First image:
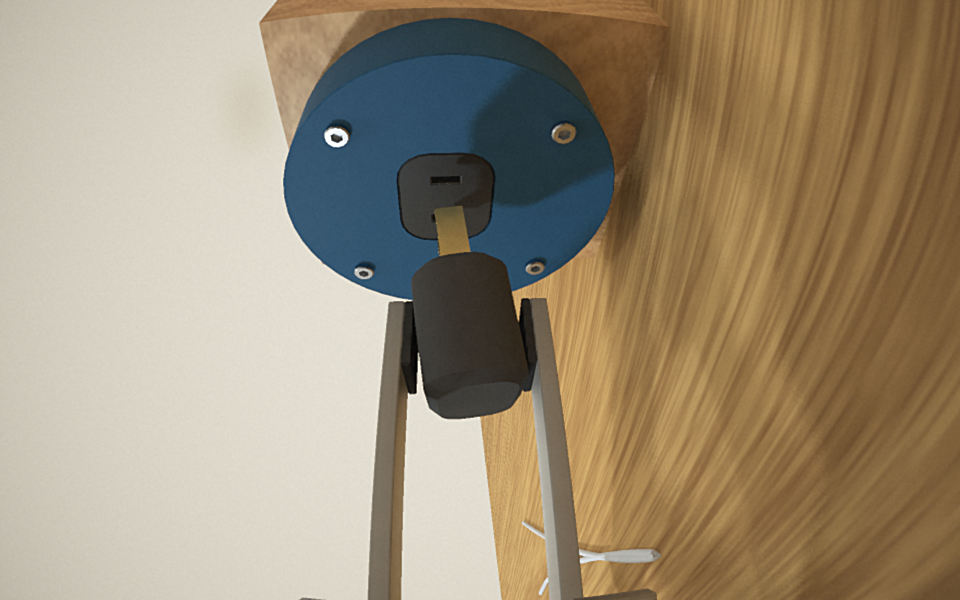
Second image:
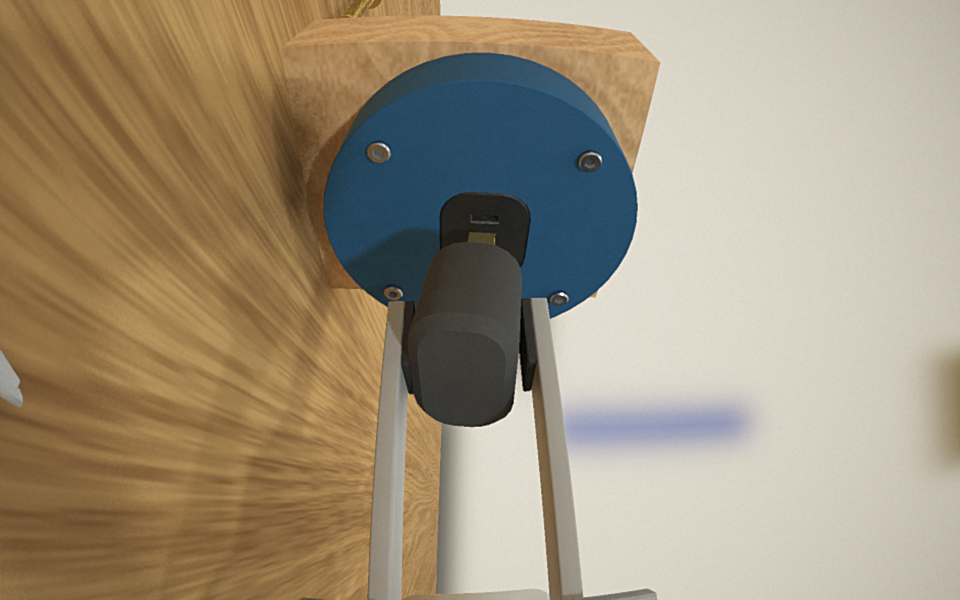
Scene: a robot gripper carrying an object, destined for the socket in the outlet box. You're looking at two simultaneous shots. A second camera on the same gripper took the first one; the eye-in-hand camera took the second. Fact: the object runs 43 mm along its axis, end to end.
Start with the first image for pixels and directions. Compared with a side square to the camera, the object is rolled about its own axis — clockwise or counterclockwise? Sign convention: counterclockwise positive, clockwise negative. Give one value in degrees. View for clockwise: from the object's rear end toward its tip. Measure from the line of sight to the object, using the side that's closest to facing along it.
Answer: -4
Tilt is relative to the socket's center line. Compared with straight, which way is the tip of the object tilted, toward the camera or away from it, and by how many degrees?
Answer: Toward the camera, 9°
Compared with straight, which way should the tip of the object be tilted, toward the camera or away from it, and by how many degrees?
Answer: Away from the camera, 9°
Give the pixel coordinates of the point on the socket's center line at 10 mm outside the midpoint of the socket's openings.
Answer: [447, 228]
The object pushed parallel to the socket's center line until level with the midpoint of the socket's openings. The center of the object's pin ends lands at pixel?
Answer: [448, 201]
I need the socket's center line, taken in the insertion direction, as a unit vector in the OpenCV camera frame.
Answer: [-0.07, -0.82, 0.57]
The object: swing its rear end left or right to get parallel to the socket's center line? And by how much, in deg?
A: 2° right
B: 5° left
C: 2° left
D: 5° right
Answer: B
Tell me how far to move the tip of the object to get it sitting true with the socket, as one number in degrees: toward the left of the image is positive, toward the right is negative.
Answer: -5°
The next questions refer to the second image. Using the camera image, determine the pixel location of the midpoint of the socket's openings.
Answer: [483, 238]
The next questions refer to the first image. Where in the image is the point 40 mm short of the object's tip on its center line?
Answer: [474, 386]
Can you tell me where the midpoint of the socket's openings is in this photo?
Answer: [446, 200]
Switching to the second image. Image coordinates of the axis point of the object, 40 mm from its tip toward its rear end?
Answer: [463, 370]
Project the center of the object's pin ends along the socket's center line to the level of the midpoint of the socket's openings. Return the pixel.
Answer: [482, 236]
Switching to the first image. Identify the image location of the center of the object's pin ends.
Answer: [449, 224]
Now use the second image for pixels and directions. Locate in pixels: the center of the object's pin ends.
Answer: [482, 256]
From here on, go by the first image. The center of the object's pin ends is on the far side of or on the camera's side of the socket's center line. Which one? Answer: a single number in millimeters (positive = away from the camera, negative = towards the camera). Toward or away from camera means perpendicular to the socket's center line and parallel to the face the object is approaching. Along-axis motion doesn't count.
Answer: 0.6
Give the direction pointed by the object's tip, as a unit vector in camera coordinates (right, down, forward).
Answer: [-0.15, -0.89, 0.43]
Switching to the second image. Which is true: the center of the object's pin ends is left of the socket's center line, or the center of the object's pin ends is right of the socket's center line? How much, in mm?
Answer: Left, 0.5 mm
